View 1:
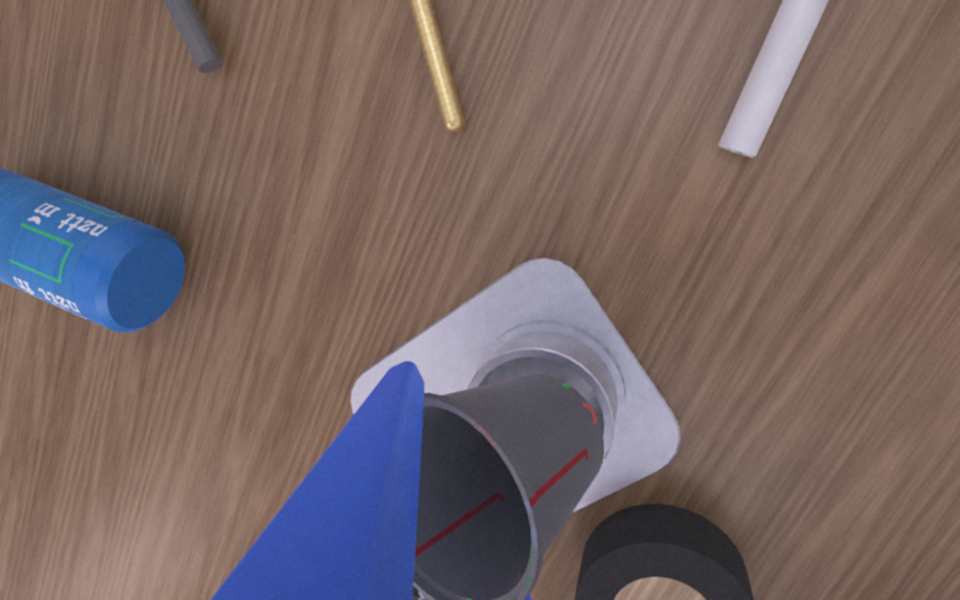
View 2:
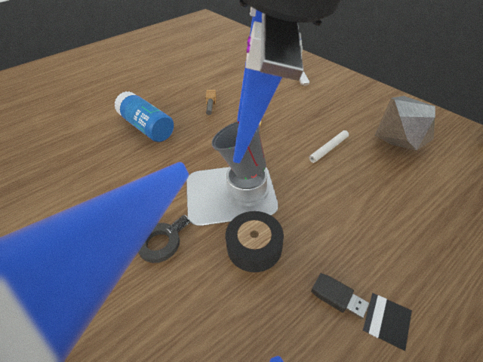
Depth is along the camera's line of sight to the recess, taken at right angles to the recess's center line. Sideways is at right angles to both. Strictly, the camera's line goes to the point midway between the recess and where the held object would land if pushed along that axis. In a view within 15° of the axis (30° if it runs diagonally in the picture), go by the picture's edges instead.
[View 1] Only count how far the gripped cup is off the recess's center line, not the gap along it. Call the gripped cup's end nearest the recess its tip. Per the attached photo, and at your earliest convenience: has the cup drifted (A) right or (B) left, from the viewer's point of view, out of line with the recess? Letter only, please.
A
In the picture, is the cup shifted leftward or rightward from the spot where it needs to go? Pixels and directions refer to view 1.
It's shifted rightward.
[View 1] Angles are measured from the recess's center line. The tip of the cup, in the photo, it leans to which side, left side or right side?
right
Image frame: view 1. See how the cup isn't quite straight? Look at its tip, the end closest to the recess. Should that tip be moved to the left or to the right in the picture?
Left
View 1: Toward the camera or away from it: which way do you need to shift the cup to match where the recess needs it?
Away
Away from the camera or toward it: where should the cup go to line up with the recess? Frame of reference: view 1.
Away from it
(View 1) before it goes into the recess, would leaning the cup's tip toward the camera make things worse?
yes
